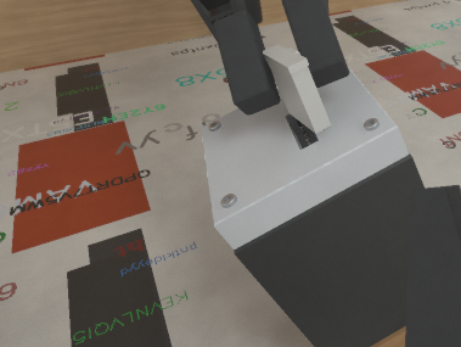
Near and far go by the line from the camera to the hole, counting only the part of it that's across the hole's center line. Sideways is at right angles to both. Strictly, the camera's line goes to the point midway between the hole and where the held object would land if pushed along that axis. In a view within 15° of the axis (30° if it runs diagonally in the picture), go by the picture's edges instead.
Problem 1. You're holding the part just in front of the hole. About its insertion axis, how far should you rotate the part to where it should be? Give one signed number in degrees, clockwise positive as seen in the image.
+12°

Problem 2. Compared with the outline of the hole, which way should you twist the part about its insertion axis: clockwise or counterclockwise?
Twist it clockwise.

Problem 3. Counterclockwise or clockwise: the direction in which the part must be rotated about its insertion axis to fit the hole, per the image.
clockwise

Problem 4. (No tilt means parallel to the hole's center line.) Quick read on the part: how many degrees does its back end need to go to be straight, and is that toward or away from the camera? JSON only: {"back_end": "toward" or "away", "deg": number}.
{"back_end": "toward", "deg": 5}

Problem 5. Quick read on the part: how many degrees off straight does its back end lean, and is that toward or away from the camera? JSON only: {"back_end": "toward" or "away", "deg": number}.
{"back_end": "away", "deg": 5}

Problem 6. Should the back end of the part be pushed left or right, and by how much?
Left, 5°

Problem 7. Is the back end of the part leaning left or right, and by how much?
Right, 5°

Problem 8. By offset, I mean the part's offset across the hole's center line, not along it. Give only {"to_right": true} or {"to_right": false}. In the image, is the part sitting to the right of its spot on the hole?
{"to_right": true}

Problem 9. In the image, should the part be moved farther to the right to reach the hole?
No

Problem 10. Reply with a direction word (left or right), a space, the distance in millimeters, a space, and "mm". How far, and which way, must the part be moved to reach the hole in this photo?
left 3.3 mm

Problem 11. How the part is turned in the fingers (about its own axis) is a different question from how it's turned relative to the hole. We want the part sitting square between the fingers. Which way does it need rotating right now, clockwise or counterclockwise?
It needs rotating clockwise, by 23°.
